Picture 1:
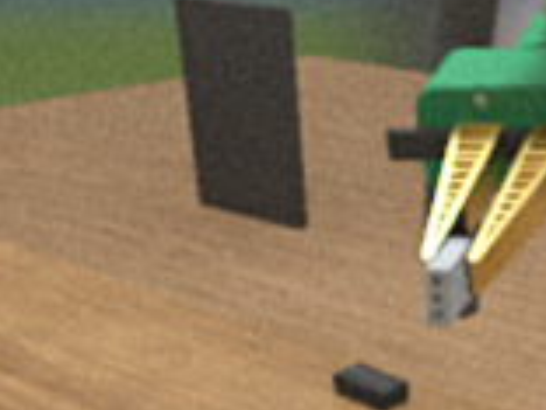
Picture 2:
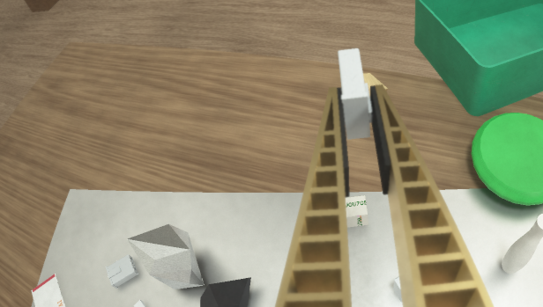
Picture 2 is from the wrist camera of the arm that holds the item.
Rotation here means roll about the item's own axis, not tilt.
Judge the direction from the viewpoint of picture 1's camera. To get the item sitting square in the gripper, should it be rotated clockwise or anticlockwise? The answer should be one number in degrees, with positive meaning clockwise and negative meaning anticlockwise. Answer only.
-4
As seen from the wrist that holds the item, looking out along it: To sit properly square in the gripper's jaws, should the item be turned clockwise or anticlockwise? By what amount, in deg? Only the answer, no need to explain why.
clockwise, 4°
